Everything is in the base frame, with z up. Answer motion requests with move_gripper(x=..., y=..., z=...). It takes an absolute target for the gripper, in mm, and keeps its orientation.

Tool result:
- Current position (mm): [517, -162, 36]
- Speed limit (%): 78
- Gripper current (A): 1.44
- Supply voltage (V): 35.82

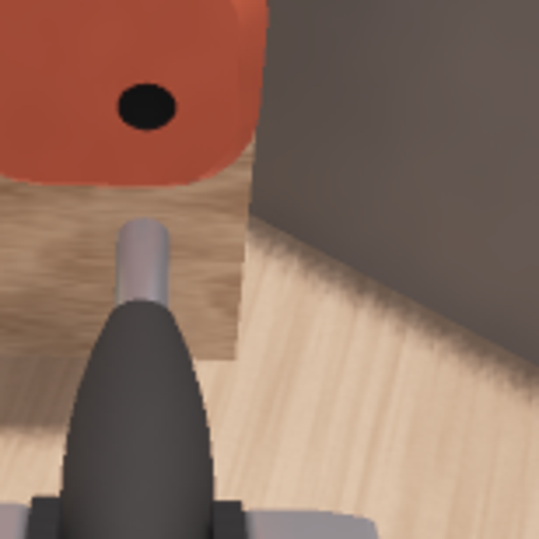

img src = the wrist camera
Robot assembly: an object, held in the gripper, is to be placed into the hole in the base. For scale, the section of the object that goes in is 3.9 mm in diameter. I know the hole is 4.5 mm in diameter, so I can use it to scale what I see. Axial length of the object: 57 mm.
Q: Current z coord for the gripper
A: 36
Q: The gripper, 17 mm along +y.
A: move_gripper(x=517, y=-145, z=36)
